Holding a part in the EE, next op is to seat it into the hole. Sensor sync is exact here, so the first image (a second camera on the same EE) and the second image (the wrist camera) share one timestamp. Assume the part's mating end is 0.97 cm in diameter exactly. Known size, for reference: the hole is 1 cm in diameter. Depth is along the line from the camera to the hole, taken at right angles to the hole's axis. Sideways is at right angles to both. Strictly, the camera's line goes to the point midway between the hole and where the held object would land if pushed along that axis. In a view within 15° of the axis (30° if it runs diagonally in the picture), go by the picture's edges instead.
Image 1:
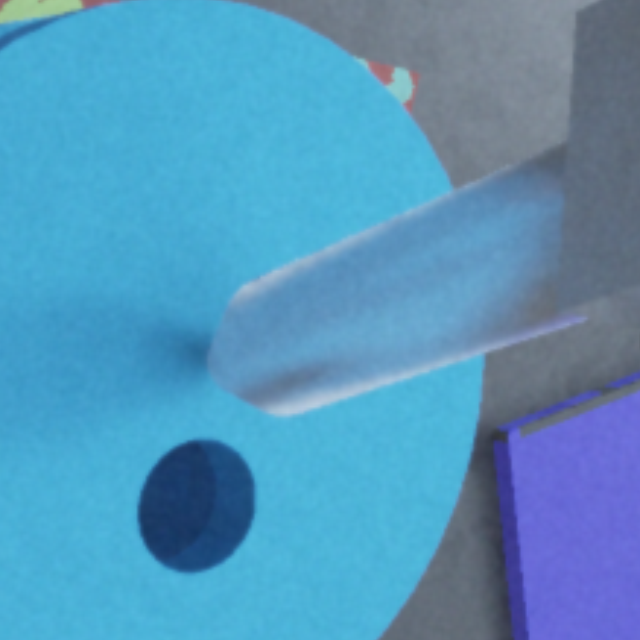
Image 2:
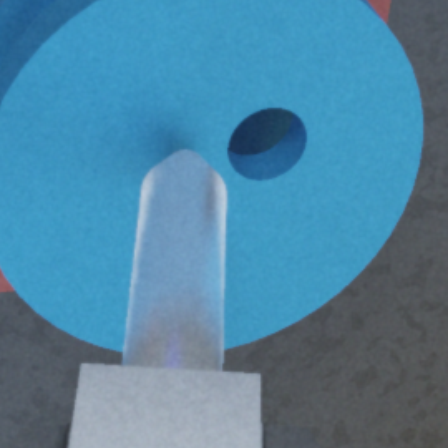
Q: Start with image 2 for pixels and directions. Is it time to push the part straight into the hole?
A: Not yet. Swing the part's rear end 15.0 degrees to the right and 6.1 degrees away from the viewer, pivoting on its leading end. Shift the part 9.7 mm to the right and 4.0 mm away from the viewer. Then push it straight in.
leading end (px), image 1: (233, 363)
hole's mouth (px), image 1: (197, 506)
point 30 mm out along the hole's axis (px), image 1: (451, 575)
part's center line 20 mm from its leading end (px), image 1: (410, 295)
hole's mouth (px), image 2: (267, 144)
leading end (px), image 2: (185, 165)
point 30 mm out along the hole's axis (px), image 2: (352, 300)
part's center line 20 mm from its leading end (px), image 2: (178, 273)
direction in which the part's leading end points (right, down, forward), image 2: [0.00, -0.71, 0.70]
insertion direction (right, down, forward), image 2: [-0.28, -0.69, 0.67]
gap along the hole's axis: 1.8 mm
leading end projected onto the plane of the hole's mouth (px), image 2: (182, 157)
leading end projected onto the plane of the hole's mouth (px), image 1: (220, 361)
